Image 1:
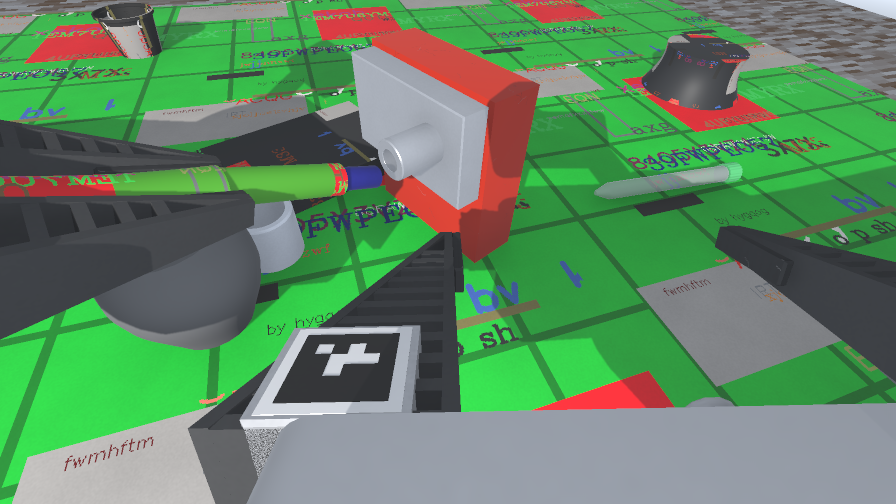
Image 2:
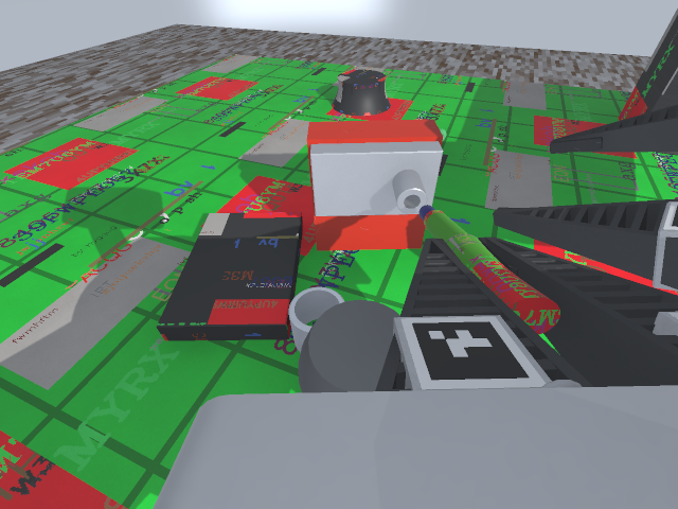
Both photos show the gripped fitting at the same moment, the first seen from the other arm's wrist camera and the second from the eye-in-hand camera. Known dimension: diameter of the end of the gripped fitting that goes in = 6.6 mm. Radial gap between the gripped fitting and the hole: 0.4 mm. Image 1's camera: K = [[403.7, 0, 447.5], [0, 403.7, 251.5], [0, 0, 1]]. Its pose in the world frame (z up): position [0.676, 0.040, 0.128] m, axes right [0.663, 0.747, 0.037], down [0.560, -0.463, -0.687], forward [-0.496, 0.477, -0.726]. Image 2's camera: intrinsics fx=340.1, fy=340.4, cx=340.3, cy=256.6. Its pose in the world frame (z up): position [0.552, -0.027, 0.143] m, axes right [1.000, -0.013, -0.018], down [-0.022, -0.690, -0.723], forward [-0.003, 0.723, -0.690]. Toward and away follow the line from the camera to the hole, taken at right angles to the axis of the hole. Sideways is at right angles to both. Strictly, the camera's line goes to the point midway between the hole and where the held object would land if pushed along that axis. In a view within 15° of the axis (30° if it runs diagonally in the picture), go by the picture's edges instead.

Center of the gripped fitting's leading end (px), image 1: (375, 176)
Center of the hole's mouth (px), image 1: (389, 160)
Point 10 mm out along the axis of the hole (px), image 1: (363, 172)
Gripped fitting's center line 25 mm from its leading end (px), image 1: (298, 182)
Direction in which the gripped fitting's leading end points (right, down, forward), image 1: [0.67, -0.19, 0.72]
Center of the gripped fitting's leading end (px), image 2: (426, 212)
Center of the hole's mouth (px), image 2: (412, 202)
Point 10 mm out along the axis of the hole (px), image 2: (415, 215)
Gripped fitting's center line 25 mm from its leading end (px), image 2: (443, 229)
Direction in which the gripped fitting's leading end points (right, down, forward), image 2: [-0.02, -0.38, 0.93]
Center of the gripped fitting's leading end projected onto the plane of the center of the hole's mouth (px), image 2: (422, 201)
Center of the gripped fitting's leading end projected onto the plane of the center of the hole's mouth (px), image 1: (398, 166)
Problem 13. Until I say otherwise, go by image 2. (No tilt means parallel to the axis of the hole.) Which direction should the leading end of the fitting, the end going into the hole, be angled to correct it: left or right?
right
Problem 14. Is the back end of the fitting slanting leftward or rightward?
It slants rightward.
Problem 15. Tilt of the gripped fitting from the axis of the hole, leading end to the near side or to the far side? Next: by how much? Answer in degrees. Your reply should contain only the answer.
20° to the far side
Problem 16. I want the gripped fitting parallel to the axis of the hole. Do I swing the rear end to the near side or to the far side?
Far side
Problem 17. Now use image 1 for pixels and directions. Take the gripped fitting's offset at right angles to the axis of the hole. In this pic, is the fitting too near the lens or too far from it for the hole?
Too near
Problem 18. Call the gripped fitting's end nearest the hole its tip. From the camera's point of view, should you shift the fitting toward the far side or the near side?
The far side
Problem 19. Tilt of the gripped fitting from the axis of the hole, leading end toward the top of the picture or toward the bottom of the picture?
Down
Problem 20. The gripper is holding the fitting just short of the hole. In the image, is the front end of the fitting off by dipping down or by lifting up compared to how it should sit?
down
